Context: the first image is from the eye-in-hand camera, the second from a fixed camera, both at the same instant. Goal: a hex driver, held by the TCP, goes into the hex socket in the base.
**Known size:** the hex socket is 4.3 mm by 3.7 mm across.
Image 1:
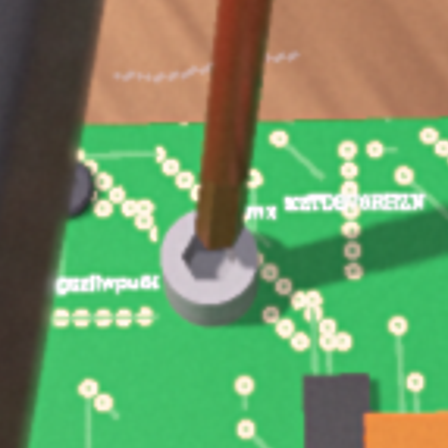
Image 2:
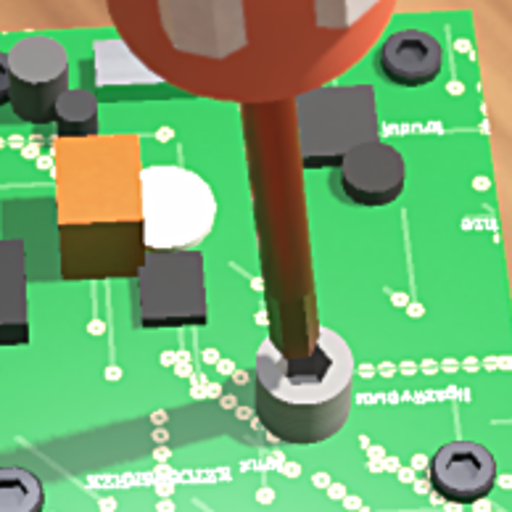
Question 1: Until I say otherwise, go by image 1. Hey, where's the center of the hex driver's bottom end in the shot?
(218, 231)

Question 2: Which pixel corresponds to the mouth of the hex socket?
(209, 256)

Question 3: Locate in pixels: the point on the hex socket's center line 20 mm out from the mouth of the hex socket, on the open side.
(201, 158)

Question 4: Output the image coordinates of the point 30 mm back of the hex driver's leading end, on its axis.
(243, 13)

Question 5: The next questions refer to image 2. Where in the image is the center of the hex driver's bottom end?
(295, 339)

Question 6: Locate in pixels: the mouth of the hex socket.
(304, 363)

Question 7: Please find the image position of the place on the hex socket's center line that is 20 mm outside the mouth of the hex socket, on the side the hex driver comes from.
(310, 203)

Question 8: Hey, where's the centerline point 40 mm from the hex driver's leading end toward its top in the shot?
(263, 69)

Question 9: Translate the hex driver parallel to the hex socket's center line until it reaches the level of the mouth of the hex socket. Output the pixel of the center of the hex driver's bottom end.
(294, 369)

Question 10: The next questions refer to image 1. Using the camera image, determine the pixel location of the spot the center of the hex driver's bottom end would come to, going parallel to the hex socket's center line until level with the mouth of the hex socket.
(219, 249)

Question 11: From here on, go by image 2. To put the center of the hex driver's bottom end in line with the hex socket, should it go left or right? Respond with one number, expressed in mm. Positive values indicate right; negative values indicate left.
1

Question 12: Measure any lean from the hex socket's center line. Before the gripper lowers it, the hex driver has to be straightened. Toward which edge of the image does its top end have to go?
Right

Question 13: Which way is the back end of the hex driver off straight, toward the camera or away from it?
Toward the camera, by 9°.

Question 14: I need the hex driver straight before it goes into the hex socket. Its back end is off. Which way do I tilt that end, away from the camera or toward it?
Away from the camera.

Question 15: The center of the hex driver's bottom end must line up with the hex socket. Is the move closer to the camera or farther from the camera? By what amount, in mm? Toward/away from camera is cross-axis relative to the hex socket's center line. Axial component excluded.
Farther, 1 mm

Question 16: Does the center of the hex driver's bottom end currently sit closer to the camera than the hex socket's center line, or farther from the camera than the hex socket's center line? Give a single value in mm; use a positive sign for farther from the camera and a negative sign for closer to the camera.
-1

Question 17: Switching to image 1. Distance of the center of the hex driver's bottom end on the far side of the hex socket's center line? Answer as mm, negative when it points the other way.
0
